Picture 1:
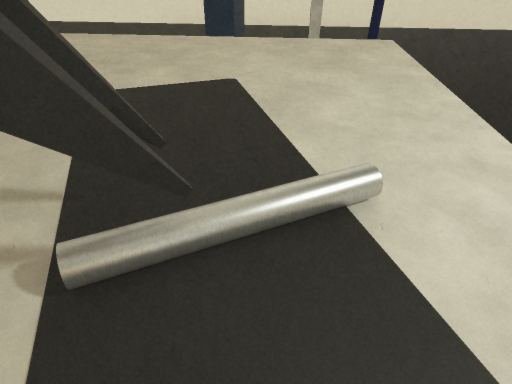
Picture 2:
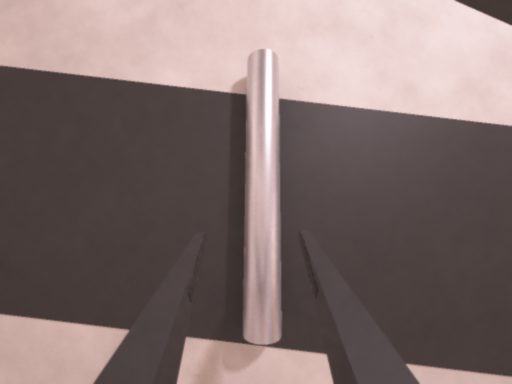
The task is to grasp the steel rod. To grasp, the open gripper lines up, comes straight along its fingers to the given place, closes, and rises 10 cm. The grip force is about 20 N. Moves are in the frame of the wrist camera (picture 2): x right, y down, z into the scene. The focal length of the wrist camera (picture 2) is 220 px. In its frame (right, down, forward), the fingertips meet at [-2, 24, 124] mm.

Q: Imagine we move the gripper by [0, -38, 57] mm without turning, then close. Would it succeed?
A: Yes

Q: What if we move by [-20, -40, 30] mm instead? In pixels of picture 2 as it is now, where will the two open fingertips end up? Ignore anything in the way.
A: [186, 169] and [261, 168]

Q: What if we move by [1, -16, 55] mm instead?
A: [222, 202] and [286, 200]
